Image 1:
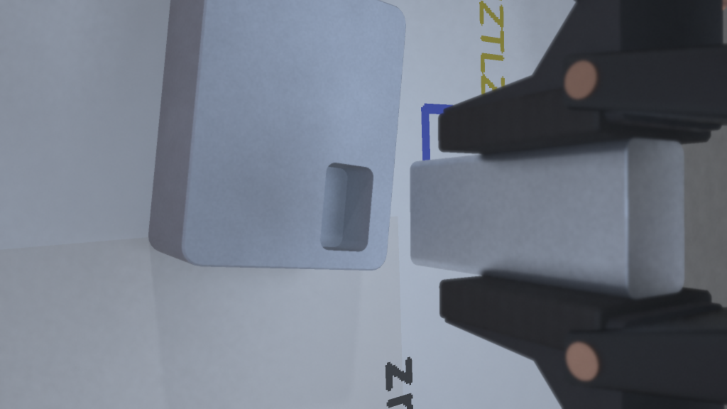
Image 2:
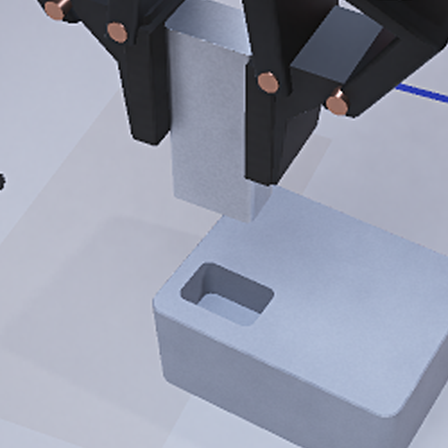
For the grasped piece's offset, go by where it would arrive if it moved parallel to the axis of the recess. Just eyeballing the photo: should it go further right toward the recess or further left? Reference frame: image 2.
It should go further left.
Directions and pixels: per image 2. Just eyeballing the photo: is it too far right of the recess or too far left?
It's too far right.
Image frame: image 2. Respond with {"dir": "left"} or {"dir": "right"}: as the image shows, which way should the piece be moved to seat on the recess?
{"dir": "left"}
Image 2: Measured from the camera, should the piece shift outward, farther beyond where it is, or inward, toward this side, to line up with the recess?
Inward
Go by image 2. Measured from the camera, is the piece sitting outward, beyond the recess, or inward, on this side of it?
Outward
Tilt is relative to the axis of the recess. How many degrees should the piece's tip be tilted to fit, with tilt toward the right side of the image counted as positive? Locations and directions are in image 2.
2°
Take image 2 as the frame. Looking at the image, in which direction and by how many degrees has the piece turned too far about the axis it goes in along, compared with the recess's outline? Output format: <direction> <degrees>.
counterclockwise 5
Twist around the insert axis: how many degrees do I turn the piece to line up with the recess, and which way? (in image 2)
5°, clockwise
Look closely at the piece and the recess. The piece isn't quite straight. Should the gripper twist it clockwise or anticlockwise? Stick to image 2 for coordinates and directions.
clockwise
